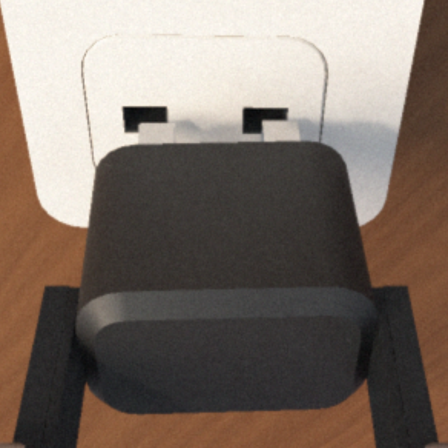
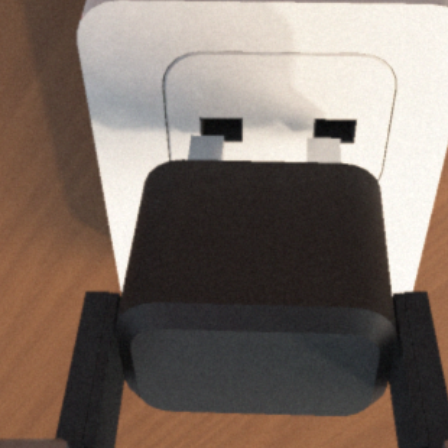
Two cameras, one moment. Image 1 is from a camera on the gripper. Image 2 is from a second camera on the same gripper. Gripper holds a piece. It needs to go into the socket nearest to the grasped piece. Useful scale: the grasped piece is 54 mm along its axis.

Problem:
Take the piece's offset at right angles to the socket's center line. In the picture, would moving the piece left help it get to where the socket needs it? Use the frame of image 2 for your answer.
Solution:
No

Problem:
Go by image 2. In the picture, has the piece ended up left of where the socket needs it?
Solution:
Yes

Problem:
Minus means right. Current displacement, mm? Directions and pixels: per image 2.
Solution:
2 mm

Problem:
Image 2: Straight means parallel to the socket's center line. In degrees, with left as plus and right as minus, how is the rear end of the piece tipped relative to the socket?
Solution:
+2°

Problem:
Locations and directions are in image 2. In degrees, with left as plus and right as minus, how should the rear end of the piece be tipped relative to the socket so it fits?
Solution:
-2°
